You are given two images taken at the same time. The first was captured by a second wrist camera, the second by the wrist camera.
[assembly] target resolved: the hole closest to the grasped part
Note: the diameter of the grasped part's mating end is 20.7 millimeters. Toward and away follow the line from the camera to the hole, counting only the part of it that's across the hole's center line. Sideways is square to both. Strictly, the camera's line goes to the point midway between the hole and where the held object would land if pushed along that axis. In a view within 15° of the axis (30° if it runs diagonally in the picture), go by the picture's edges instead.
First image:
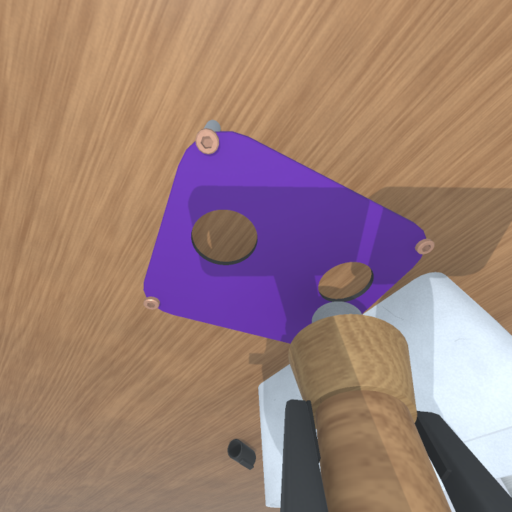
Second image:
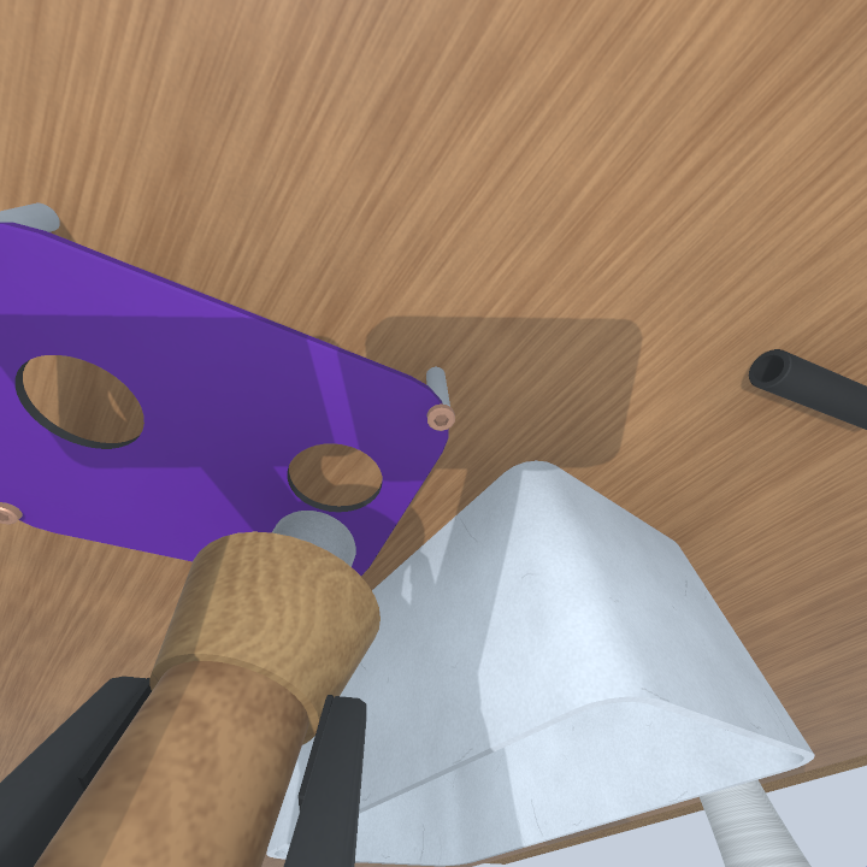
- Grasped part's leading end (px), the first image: (336, 319)
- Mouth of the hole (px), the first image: (345, 283)
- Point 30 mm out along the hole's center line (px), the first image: (377, 346)
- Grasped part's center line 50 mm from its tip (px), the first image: (373, 466)
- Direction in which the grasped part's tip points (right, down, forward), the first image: [0.11, -0.49, 0.87]
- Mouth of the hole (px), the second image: (335, 480)
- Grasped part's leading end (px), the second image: (316, 541)
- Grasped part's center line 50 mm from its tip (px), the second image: (194, 789)
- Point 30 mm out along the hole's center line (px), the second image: (315, 586)
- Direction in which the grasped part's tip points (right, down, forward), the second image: [0.11, -0.49, 0.87]
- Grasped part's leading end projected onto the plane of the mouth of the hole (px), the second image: (322, 511)
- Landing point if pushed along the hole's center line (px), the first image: (329, 301)
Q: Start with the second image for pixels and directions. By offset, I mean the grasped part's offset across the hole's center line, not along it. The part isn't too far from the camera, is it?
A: Yes, it is.
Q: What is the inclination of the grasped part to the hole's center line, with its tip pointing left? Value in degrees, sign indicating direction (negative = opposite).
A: -11
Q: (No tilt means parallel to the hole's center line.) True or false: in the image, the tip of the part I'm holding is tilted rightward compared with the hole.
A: True
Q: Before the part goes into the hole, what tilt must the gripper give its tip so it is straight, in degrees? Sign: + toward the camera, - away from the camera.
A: +5°
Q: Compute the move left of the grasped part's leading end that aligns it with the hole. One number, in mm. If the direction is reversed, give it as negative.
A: -1.7
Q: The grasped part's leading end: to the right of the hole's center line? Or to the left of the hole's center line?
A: Left
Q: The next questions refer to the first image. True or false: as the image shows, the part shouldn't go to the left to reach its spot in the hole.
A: True
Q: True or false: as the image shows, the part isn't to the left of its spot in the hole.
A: False
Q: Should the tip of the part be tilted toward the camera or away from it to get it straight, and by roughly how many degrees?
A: Toward the camera, 11°
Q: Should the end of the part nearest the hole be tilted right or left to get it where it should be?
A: left
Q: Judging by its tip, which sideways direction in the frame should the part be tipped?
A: Left
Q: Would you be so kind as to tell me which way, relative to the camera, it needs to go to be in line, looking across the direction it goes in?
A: Toward the camera
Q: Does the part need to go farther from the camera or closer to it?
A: Closer to the camera, by 7.6 mm.
